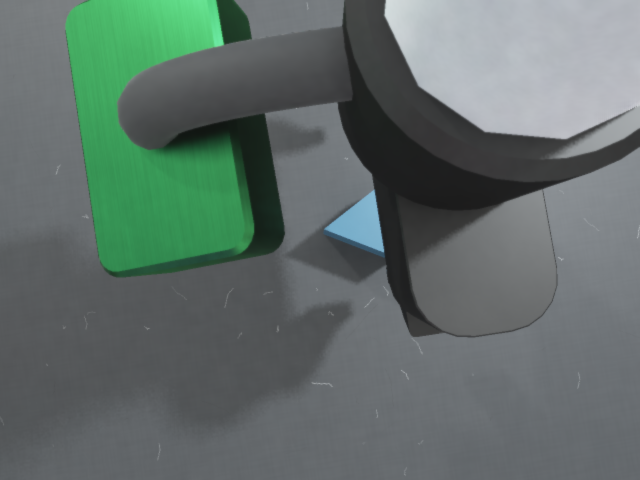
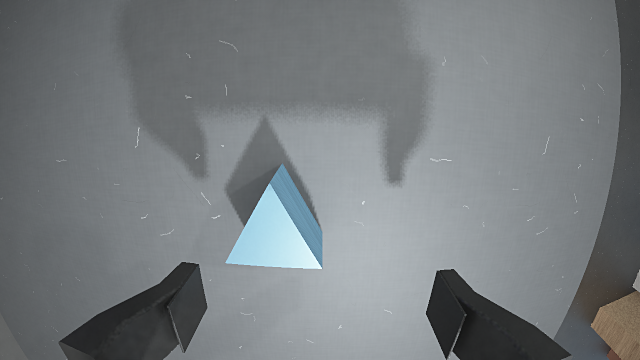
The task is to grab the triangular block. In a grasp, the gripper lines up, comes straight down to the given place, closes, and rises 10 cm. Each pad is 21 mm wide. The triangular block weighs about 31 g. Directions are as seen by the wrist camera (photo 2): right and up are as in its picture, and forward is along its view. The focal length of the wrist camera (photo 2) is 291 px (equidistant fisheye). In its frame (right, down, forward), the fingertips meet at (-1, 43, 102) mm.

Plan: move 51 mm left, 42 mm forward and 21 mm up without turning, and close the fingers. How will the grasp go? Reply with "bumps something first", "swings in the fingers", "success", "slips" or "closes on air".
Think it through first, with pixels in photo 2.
Open fingertips: (149, 217) and (305, 226)
Their height above the table: 17 mm
Way in: a finger hits the triangular block at (303, 267).
Answer: bumps something first
